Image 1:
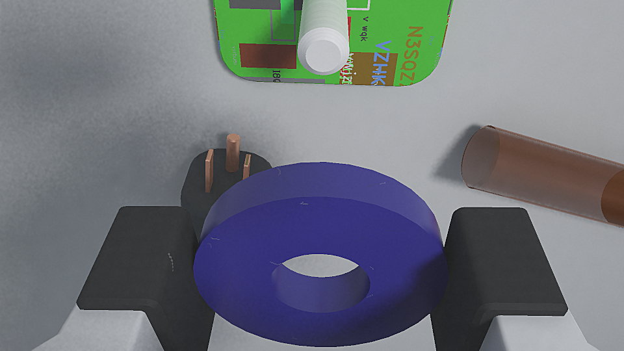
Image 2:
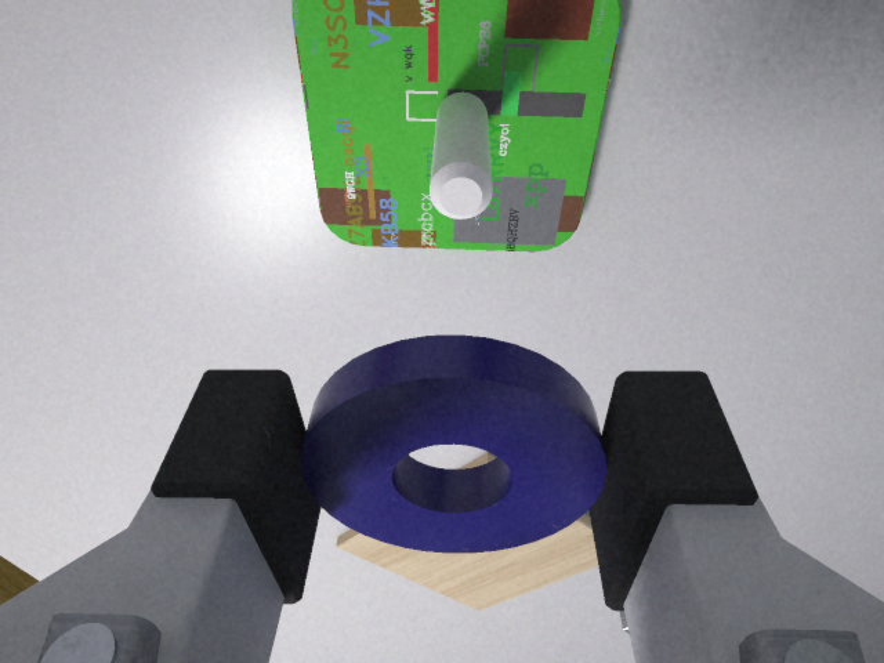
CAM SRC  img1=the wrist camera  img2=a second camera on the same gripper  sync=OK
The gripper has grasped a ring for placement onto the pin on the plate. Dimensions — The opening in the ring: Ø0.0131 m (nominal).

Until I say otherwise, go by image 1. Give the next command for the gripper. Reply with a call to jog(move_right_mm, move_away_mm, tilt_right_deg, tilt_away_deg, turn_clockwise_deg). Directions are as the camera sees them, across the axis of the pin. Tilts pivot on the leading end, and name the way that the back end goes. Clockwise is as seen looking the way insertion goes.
jog(-0.5, 0.0, 0, 0, 0)
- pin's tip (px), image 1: (323, 56)
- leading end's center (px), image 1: (320, 249)
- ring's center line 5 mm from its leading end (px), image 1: (319, 279)
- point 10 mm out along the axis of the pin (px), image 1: (322, 79)
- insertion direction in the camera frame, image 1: [0.03, -0.67, 0.74]
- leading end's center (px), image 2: (453, 436)
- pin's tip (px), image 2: (460, 197)
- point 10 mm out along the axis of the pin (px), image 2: (460, 225)
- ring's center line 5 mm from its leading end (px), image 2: (452, 473)
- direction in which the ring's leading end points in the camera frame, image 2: [0.03, -0.67, 0.74]
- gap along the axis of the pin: 55.7 mm
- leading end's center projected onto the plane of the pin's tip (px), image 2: (458, 196)
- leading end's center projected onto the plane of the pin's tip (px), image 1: (325, 56)
